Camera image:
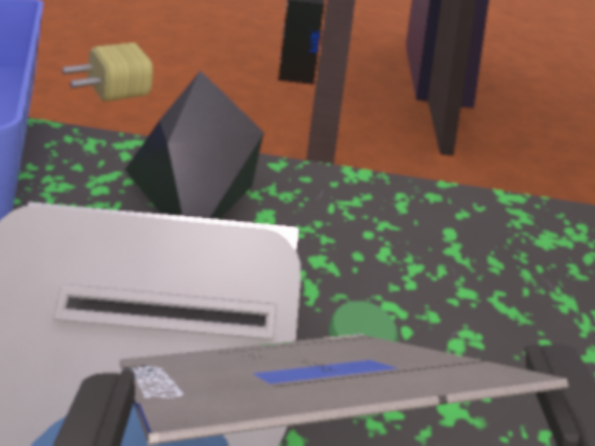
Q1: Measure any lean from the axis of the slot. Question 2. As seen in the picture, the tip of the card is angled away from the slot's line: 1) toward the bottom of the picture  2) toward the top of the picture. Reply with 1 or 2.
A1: 1
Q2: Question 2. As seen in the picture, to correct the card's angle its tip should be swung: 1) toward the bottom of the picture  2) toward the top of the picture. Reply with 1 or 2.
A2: 2
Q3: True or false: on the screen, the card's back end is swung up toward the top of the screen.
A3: True
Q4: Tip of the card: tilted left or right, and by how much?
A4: Left by 9.8°
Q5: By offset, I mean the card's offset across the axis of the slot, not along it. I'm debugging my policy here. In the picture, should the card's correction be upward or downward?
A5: Upward
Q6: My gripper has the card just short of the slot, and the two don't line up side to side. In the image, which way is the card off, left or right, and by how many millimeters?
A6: Right, 21.7 mm
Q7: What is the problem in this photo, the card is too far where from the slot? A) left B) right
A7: B
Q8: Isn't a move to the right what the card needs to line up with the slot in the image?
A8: No
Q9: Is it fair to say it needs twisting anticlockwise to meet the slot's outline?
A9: No
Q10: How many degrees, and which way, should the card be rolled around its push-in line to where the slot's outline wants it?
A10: 7.8° clockwise.
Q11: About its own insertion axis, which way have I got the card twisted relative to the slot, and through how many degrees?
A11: Counterclockwise, through 7.8 degrees.
